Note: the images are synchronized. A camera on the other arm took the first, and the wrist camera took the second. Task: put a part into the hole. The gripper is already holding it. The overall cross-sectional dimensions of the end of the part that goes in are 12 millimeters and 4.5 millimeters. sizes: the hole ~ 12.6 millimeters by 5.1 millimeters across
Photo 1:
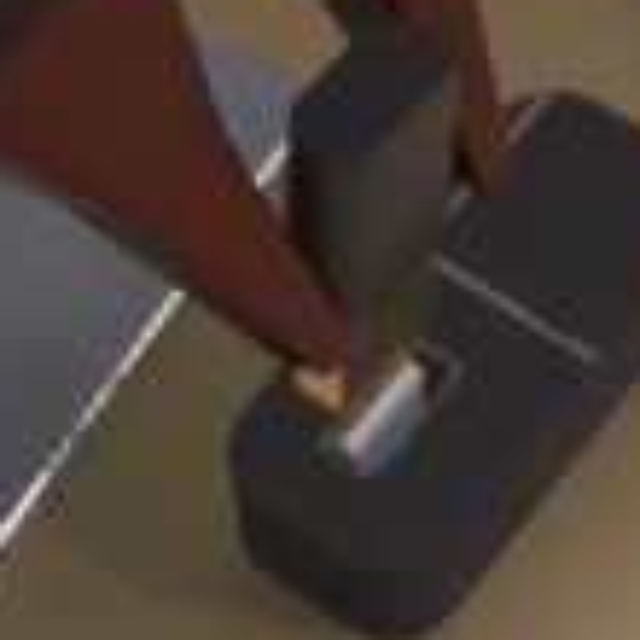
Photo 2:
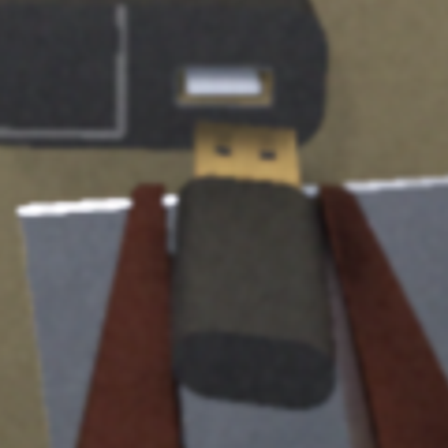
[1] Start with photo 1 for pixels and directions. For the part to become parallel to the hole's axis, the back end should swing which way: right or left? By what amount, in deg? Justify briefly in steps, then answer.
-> Tip at (363, 352)
30 mm back along its center line: (371, 120)
If it were straight, that would be at (343, 150)
The difference has a component of 31.0 px right
At about 13.53 px/mm, that's 31.0 / 13.53 = 2.3 mm
Its back end leans asin(2.3 / 30) = 4° that way, so its tip points left
Answer: 4 deg left
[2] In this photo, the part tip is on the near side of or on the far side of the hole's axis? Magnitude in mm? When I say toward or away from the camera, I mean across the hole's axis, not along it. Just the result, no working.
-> 0.0 mm
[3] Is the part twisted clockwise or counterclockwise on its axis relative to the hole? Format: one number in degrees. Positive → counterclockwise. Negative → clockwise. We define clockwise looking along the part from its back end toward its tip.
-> -1
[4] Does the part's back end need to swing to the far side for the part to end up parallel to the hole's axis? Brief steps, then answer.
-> If it were straight, the part would be seen about 30° from end-on
It's seen about 35° from end-on
Its back end leans 35 - 30 = 5° to the far side, so its tip points to the near side
Answer: No
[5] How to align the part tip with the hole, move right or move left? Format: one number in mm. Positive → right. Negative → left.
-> 1.7
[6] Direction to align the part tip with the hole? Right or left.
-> Right
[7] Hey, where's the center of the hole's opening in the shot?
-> (389, 407)
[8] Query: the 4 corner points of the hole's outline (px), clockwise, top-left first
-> (409, 339), (457, 369), (368, 477), (319, 445)
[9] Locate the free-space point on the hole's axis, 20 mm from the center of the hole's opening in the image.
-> (378, 285)
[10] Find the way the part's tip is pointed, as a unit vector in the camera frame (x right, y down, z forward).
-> [-0.08, 0.60, 0.79]
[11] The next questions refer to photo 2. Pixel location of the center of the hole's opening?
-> (224, 86)
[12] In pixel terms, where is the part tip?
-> (243, 140)
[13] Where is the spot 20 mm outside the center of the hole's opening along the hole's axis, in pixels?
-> (246, 187)
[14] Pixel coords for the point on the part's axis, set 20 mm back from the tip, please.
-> (248, 259)
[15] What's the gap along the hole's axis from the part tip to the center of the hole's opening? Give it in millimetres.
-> 9.7 mm
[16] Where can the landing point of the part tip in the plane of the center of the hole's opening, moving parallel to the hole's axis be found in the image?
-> (232, 94)
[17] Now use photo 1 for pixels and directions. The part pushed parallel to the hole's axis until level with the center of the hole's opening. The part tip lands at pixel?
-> (369, 409)
